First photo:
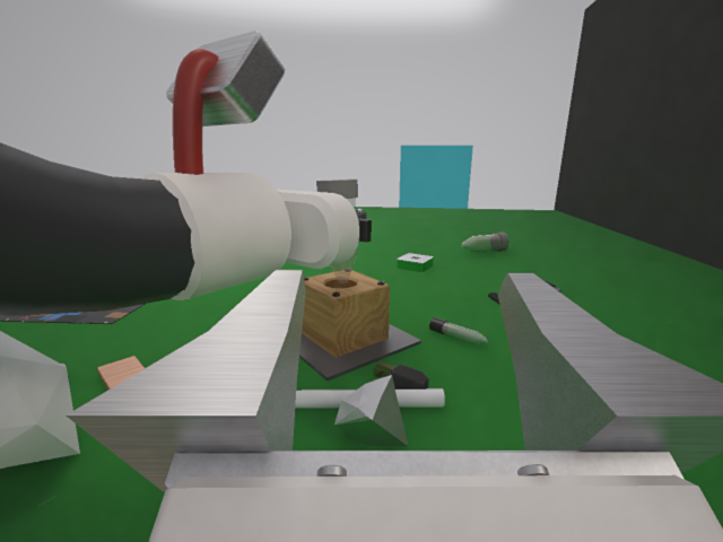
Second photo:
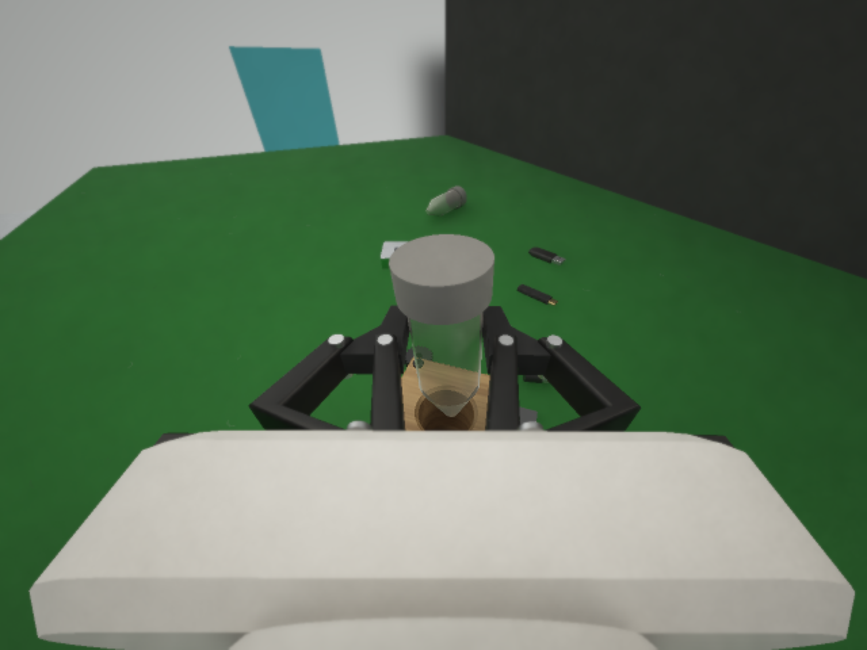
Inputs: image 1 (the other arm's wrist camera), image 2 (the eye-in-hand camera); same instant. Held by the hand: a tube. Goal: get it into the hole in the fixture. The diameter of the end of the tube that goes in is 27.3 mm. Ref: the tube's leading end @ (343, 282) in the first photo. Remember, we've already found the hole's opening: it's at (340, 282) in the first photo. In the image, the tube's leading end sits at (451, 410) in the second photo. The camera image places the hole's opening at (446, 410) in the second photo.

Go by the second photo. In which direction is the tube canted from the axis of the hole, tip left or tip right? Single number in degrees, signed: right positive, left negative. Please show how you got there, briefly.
Tip at (451, 410)
50 mm back along its center line: (446, 337)
If it were straight, that would be at (453, 337)
The difference has a component of 6.7 px left
At about 2.58 px/mm, that's 6.7 / 2.58 = 2.6 mm
Its rear end leans asin(2.6 / 50) = 3° that way, so its tip points right
=> 3
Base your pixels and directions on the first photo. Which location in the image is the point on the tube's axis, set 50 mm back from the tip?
(339, 224)
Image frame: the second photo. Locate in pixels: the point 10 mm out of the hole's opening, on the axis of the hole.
(446, 399)
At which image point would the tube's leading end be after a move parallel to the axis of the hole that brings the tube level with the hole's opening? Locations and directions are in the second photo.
(451, 411)
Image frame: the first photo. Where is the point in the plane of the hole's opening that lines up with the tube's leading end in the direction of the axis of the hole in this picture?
(343, 282)
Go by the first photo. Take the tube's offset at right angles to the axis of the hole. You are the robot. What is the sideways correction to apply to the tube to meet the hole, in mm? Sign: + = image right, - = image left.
-1.8 mm
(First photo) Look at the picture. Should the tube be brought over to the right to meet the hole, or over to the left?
left
